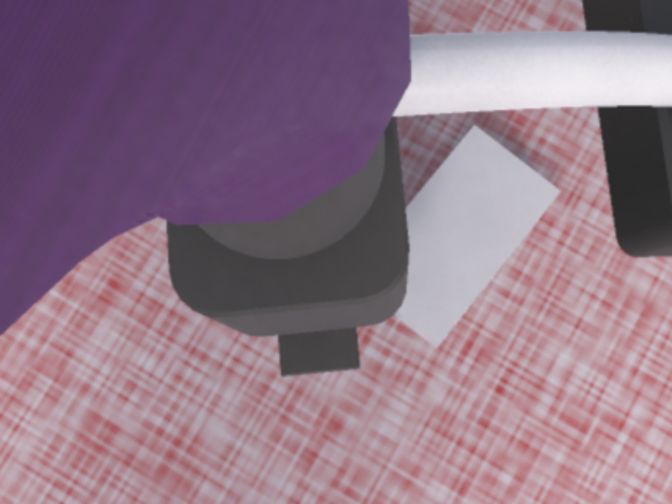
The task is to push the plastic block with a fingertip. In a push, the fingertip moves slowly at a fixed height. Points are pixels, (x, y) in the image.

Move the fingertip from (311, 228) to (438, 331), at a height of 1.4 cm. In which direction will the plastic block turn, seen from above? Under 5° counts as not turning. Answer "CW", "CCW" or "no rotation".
CCW

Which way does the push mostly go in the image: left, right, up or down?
right
